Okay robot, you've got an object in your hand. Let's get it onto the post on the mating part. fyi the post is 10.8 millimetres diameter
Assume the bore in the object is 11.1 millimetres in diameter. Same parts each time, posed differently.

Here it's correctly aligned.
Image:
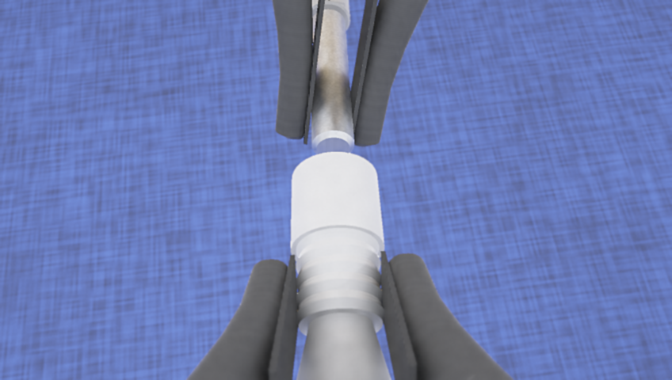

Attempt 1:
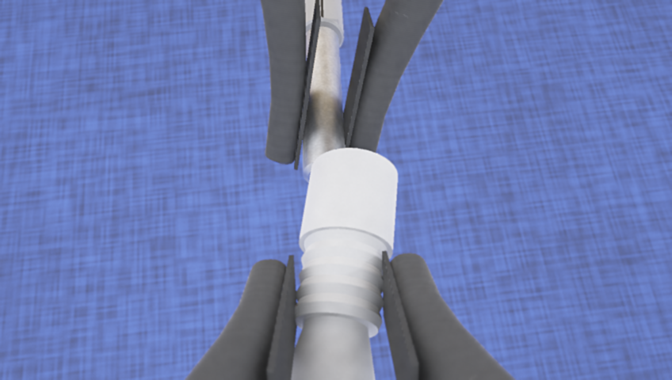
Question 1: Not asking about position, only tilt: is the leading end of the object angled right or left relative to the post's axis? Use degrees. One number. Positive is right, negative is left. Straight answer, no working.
+9
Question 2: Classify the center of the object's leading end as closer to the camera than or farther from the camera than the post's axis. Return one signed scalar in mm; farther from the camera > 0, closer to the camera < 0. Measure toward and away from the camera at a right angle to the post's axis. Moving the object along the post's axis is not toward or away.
-4
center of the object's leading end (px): (354, 173)
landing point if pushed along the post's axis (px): (353, 166)

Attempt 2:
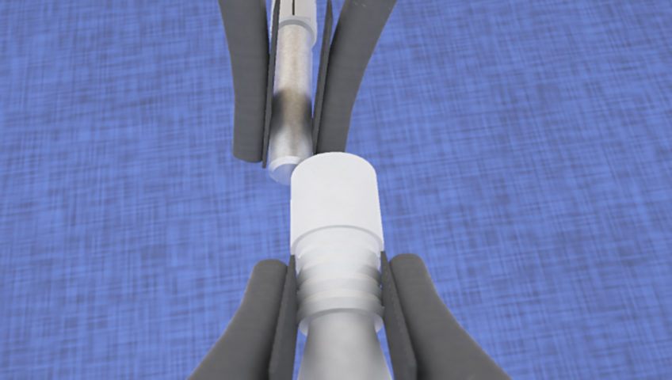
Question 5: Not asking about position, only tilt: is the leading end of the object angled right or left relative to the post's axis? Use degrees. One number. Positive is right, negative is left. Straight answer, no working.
0
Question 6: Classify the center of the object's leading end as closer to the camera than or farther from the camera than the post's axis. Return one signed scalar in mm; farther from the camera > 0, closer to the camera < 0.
+1
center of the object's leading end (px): (333, 179)
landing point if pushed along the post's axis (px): (333, 177)

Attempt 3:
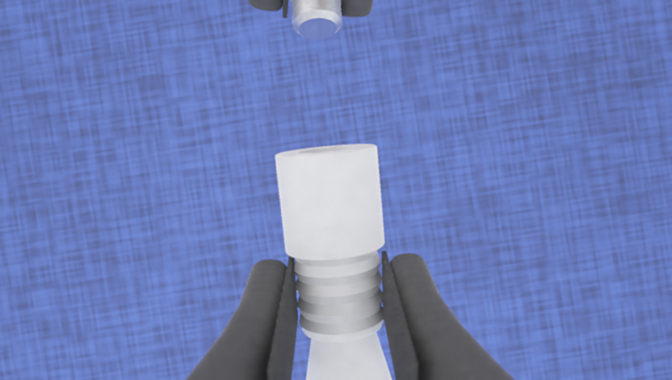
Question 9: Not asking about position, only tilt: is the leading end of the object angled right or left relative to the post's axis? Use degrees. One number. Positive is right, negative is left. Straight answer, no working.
-2
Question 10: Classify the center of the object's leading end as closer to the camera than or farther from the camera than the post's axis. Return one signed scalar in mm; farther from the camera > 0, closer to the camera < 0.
-1
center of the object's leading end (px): (325, 149)
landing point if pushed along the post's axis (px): (317, 25)

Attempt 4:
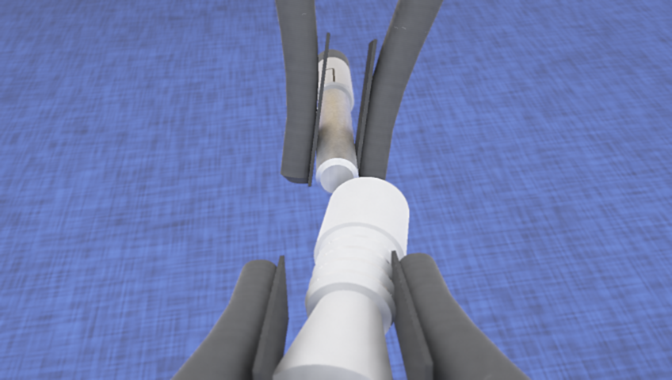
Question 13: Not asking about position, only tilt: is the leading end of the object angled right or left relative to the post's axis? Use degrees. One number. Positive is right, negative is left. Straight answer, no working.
+10
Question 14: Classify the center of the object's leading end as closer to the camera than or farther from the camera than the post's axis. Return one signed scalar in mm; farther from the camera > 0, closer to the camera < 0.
+8
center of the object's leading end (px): (368, 211)
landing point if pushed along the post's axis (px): (367, 205)

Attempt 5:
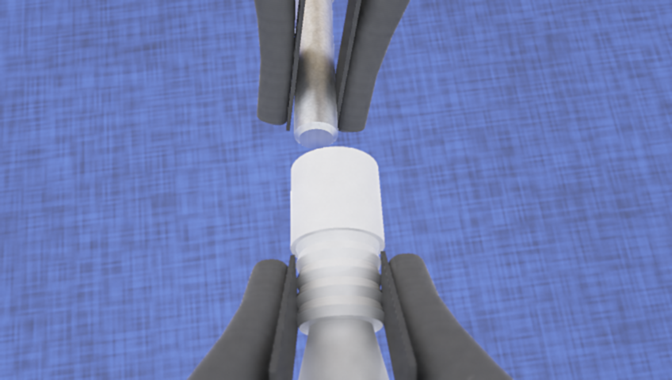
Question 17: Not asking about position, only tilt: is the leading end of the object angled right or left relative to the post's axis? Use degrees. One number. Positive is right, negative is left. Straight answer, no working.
0
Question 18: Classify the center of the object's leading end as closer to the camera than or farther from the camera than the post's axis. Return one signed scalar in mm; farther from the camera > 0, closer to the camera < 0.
0
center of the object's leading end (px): (334, 170)
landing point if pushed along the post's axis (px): (333, 138)

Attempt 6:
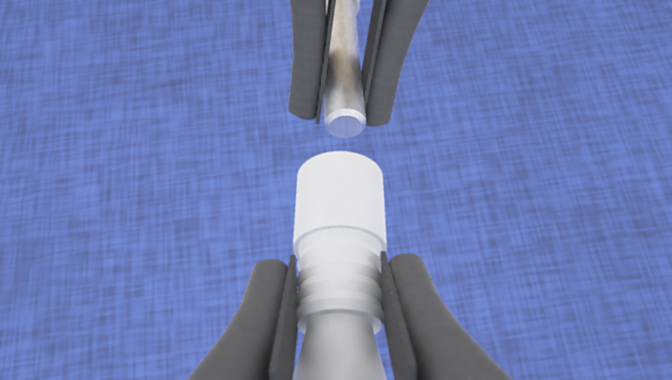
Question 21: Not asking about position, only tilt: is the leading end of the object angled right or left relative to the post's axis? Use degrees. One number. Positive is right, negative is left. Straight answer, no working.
+2
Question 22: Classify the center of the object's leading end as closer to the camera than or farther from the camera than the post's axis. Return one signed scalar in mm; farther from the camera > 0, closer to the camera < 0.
0
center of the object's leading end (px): (340, 178)
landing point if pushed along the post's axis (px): (337, 127)

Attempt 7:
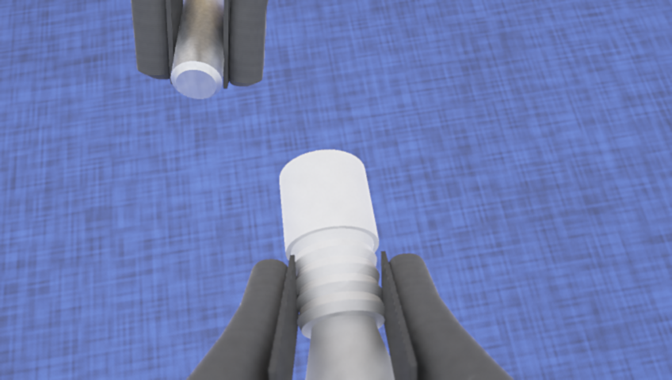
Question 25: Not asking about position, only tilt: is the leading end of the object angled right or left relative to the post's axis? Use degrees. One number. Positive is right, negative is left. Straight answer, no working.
-4
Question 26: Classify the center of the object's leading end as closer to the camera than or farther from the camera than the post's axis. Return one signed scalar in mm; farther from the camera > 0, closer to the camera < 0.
+18
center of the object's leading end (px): (322, 175)
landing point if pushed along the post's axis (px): (320, 143)
